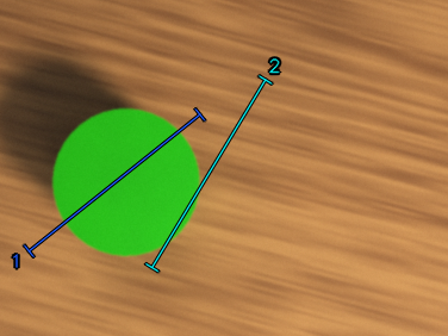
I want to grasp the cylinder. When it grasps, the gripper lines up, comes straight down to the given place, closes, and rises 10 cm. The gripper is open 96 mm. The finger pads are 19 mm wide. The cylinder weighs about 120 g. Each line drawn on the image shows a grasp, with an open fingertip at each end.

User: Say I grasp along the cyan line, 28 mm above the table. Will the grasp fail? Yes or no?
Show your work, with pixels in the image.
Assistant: Open fingertips: (152, 267) and (265, 79)
Way in: clear.
The fingers overlap it by 21 mm from their tips.
They only catch its edge, so the first finger pushes it aside.
Answer: Yes
